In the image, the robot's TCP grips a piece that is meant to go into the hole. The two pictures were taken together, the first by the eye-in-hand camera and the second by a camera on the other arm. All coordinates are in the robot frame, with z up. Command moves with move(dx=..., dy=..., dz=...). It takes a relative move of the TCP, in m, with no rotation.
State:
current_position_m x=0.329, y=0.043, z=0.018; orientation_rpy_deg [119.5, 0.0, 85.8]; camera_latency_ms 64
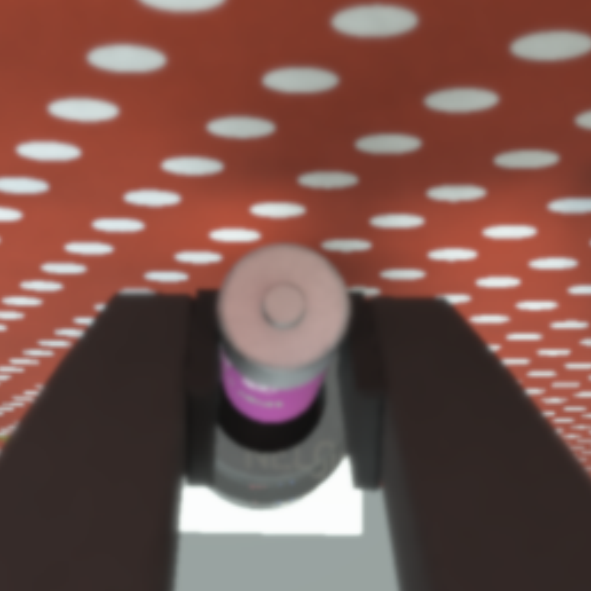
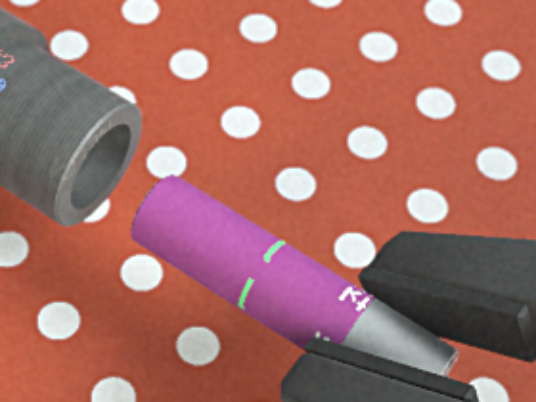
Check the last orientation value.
[119.5, 0.0, 85.8]
